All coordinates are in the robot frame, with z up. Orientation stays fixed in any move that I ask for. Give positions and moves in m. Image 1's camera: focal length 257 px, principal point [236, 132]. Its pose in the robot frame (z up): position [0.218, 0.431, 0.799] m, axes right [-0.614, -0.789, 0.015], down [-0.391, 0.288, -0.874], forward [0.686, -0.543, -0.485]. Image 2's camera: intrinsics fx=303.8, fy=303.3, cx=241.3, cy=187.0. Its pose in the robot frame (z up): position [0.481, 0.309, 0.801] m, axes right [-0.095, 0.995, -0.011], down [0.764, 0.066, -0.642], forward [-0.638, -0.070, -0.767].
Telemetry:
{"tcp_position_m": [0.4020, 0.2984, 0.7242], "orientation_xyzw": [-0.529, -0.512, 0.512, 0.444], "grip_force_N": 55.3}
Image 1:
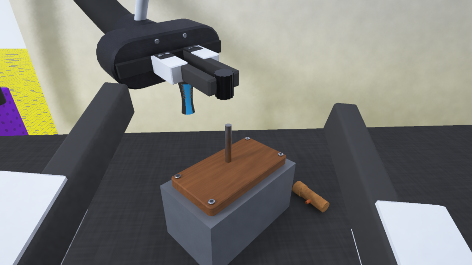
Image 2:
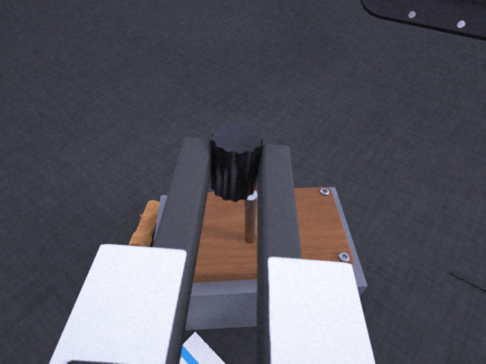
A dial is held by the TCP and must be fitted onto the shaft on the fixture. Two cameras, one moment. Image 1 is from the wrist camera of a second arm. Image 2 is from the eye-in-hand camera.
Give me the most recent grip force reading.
55.3 N
